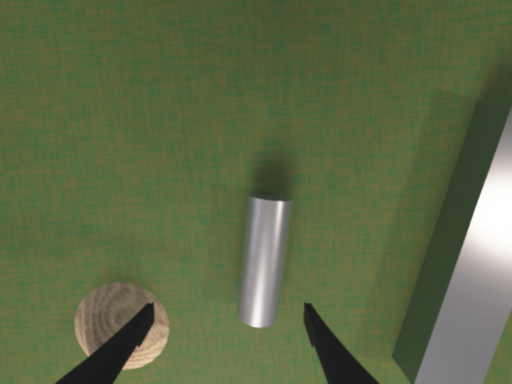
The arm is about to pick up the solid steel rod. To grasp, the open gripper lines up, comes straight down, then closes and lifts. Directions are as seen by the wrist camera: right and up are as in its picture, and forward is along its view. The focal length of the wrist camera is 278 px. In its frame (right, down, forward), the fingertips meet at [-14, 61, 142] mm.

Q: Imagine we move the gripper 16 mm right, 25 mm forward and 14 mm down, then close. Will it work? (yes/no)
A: no
